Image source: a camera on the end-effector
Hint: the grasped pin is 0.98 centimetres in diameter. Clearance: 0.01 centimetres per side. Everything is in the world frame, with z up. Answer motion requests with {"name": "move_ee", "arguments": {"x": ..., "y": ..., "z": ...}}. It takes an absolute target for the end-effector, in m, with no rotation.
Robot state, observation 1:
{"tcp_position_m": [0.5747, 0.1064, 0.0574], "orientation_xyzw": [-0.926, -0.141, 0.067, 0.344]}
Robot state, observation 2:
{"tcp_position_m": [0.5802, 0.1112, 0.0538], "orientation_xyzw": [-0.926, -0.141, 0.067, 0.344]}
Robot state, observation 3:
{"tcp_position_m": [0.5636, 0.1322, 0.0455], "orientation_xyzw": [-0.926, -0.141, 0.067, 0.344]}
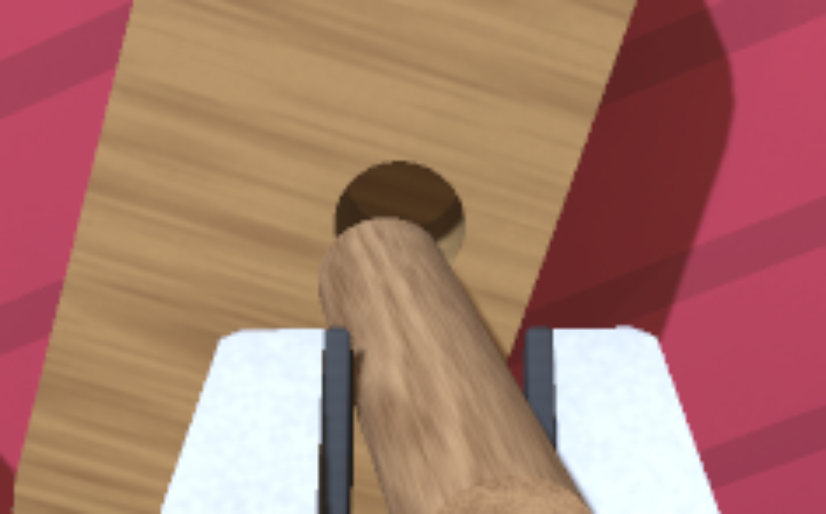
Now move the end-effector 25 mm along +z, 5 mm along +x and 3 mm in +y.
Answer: {"name": "move_ee", "arguments": {"x": 0.5686, "y": 0.1352, "z": 0.0705}}
